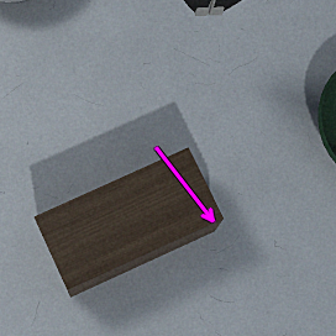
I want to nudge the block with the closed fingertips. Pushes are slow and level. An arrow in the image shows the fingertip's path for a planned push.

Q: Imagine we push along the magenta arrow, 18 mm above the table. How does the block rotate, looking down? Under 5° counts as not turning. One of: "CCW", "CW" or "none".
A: CW
